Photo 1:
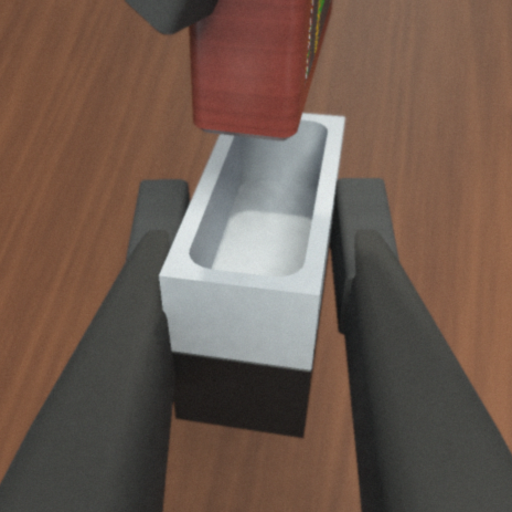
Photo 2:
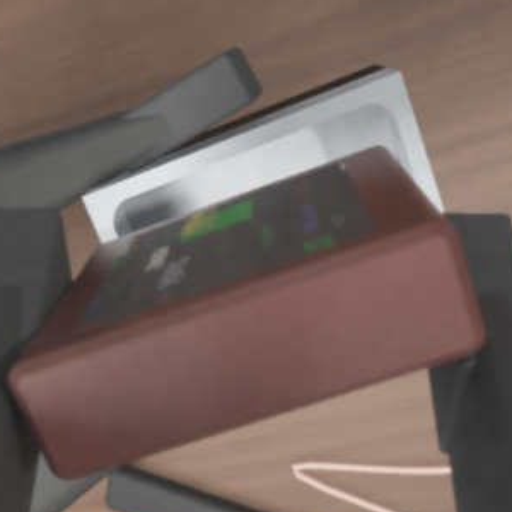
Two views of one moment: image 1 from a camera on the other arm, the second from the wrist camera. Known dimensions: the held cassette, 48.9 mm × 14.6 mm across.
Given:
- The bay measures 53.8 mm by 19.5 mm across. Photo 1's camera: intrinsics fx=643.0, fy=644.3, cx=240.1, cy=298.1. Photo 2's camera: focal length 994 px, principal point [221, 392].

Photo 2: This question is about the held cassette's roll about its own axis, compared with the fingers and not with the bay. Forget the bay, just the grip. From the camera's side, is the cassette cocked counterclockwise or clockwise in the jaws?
counterclockwise

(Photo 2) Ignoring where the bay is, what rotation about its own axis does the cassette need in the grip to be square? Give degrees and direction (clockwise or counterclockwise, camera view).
21° clockwise

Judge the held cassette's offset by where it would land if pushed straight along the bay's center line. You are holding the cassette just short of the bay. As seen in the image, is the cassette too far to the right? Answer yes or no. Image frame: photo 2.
No

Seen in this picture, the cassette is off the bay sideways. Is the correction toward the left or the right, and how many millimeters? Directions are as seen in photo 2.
Toward the right, 2.1 mm

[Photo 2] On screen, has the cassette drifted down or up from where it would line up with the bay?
Down

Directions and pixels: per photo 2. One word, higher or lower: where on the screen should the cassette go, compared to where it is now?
higher
